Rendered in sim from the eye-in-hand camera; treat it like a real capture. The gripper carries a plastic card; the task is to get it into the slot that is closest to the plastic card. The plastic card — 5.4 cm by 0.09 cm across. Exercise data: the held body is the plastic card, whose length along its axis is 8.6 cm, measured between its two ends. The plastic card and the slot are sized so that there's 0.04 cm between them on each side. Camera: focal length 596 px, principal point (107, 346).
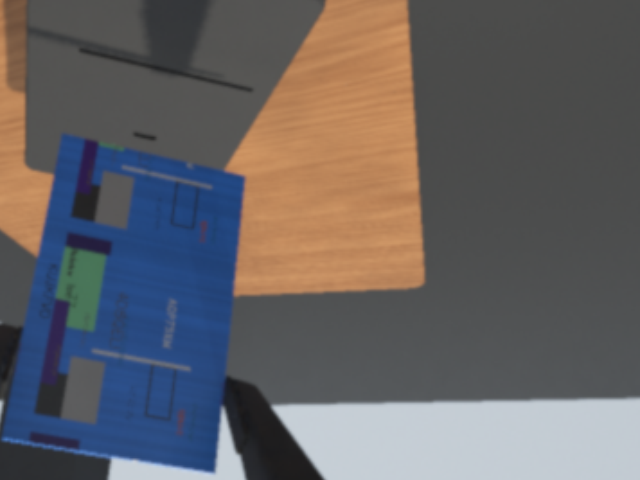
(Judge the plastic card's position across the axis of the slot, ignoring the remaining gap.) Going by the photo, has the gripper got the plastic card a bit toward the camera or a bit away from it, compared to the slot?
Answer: A bit toward the camera, 3.9 mm.
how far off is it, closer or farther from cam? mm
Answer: closer, 3.9 mm
